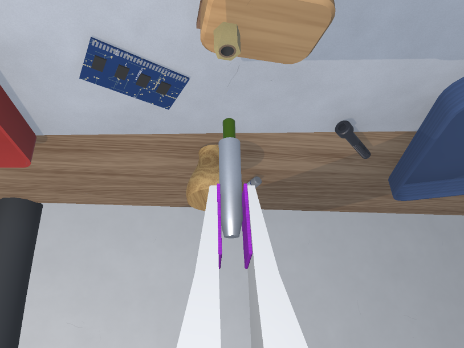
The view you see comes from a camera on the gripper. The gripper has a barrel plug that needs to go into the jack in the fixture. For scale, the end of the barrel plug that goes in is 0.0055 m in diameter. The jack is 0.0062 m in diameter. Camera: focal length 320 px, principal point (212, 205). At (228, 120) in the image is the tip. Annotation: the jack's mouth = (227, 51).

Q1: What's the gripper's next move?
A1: It's lined up and straight, so guide it straight in.
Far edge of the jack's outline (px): (227, 56)
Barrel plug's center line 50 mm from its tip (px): (231, 231)
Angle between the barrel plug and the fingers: 14°
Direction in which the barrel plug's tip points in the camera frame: [-0.01, -0.96, 0.29]
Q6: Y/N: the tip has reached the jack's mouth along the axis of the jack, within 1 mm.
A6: No
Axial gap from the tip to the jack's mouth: 0.0375 m
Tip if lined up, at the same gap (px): (229, 120)
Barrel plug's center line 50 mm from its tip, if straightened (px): (231, 231)
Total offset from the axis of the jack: 0.0003 m
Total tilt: 0°
